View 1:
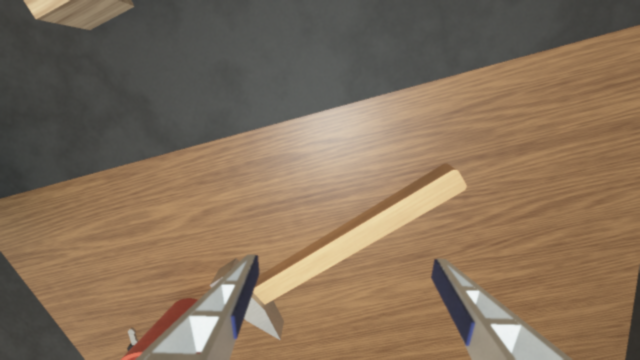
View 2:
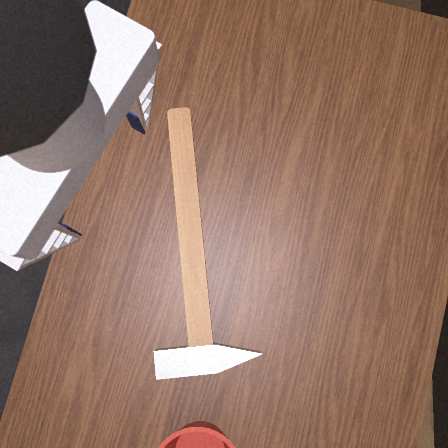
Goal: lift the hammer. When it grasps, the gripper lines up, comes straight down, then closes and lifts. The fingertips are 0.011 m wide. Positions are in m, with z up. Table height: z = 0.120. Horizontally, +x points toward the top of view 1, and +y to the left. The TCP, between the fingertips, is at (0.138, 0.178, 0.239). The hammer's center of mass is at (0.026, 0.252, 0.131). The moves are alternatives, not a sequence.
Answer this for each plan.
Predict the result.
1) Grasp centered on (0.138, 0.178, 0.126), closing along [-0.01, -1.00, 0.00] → The fingers miss it, and close on air.
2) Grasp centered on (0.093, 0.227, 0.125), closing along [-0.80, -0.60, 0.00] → A finger hits the hammer on the way in.
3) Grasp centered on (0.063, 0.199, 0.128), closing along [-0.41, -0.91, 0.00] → It swings in the fingers, since they grip too far from its center of mass.
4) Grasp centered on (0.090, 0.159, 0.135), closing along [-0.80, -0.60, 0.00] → It swings in the fingers, since they grip too far from its center of mass.
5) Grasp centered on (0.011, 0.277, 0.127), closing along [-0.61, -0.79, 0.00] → A finger hits the hammer on the way in.
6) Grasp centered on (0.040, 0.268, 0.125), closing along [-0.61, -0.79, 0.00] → It's held firmly, and lifts cleanly.
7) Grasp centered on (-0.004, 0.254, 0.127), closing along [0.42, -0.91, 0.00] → A finger hits the cup on the way in.
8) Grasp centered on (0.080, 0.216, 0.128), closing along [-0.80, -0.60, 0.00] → It swings in the fingers, since they grip too far from its center of mass.
